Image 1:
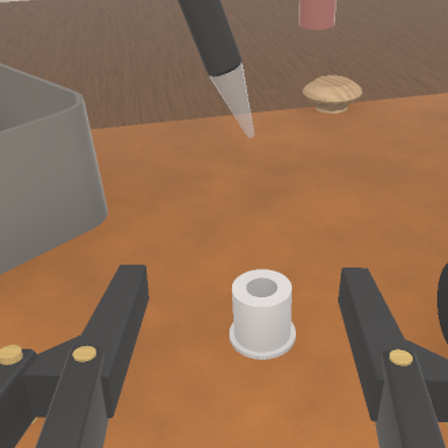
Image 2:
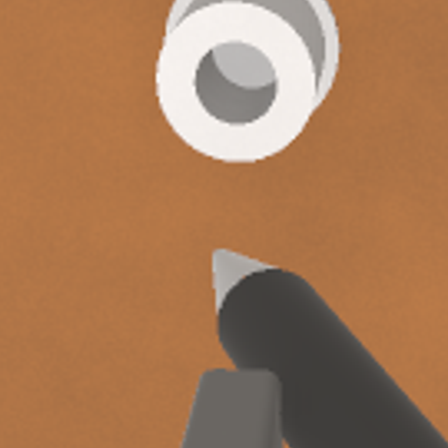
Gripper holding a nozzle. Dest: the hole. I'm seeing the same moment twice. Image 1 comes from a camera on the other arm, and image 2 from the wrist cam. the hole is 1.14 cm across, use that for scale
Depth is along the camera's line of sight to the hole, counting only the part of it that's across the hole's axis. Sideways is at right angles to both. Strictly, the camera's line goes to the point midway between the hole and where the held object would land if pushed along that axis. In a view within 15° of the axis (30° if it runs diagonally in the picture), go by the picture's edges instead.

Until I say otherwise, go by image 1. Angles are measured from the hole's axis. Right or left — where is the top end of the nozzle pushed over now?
It is pushed over to the left.
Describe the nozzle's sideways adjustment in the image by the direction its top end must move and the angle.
Right, 19°
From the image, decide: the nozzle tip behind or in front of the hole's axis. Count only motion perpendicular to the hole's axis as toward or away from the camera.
behind
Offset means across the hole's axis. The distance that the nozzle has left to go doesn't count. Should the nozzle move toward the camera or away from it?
toward
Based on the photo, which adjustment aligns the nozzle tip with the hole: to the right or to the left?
right
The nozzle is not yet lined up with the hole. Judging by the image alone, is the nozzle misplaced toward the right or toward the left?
Toward the left
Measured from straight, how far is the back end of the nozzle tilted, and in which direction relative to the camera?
3°, away from the camera
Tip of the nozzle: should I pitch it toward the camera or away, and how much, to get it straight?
Away, 3°
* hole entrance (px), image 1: [261, 287]
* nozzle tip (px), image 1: [251, 136]
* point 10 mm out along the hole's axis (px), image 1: [261, 265]
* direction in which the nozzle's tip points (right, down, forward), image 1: [0.36, 0.77, 0.53]
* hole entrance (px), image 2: [235, 83]
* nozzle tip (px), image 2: [221, 257]
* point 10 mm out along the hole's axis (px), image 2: [228, 101]
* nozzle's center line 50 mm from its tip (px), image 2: [346, 420]
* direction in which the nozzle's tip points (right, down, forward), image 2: [-0.29, -0.42, 0.86]
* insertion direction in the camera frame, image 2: [0.04, -0.45, 0.89]
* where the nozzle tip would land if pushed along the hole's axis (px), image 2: [265, 130]
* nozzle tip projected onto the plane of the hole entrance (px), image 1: [254, 275]
